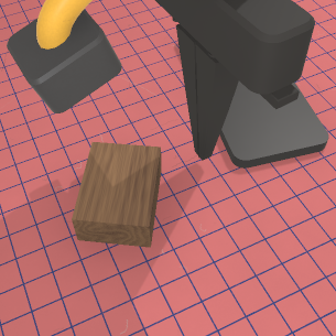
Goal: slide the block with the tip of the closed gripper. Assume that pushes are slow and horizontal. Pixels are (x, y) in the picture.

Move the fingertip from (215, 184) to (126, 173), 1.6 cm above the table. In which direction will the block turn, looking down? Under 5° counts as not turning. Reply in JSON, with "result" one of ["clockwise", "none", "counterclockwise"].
{"result": "counterclockwise"}
